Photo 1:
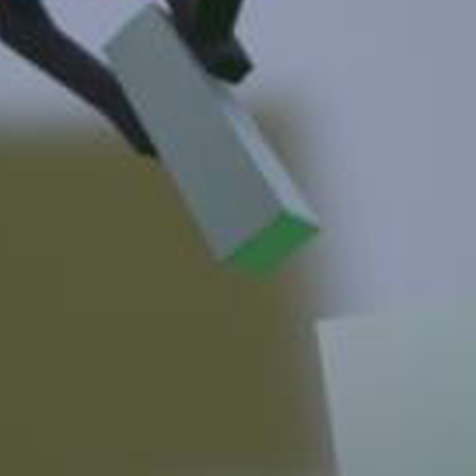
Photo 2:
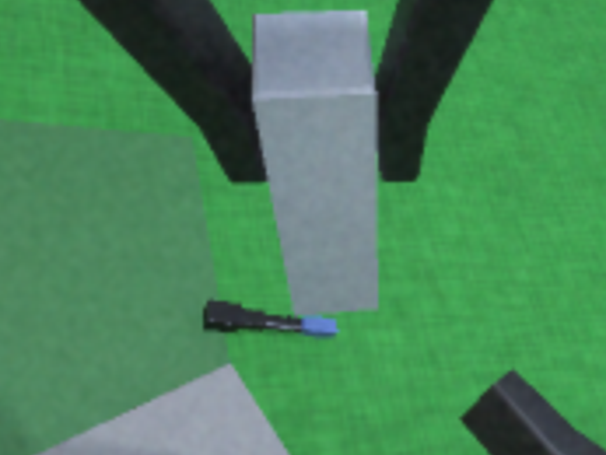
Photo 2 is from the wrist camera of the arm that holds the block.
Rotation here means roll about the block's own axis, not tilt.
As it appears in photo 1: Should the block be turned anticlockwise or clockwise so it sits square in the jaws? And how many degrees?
6° anticlockwise
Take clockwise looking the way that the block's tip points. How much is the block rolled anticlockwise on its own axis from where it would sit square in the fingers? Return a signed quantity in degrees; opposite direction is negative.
6
